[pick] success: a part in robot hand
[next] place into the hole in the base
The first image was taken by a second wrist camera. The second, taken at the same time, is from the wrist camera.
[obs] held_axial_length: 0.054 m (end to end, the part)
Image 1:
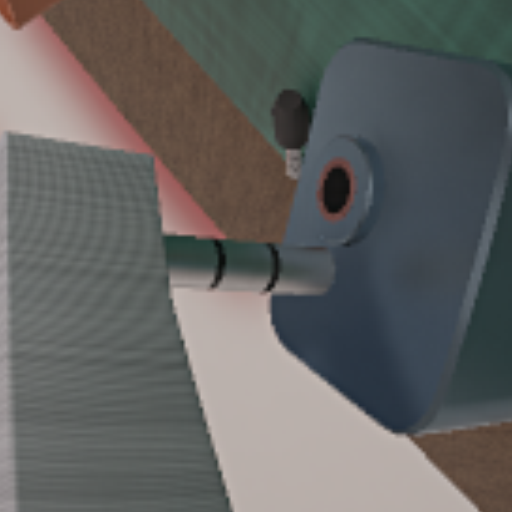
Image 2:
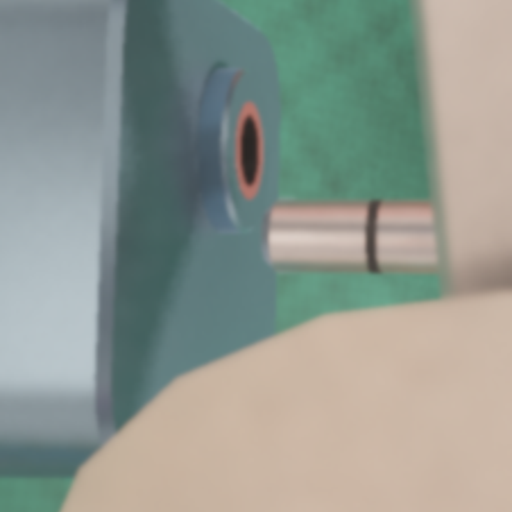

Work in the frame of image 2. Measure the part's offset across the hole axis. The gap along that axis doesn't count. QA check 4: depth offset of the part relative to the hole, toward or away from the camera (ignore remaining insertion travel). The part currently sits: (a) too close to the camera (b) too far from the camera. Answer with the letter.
a
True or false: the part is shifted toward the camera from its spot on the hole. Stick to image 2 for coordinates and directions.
True
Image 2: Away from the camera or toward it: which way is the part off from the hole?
toward
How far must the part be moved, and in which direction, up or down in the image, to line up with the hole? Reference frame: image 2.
7.6 mm up
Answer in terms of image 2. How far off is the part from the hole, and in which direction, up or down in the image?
7.6 mm down
